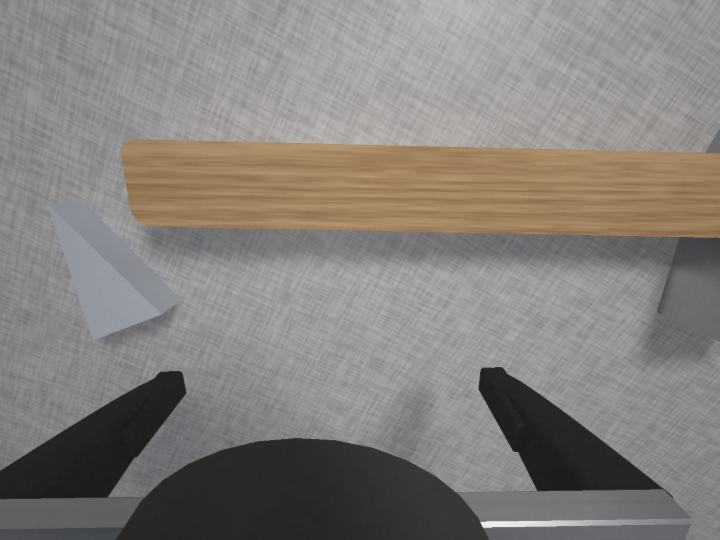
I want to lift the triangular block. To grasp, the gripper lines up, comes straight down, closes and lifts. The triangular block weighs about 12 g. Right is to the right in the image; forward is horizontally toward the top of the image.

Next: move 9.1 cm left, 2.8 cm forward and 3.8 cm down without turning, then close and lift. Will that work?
Yes.

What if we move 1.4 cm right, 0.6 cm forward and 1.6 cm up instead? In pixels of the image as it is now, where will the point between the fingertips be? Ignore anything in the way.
(380, 396)

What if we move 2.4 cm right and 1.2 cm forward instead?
(409, 346)

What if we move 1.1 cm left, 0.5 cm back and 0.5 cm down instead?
(301, 385)

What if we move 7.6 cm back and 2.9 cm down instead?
(340, 482)

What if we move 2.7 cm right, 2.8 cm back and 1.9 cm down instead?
(405, 409)

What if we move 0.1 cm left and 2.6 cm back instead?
(331, 444)

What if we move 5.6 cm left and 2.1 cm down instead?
(191, 348)

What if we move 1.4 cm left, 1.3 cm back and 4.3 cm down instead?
(309, 348)
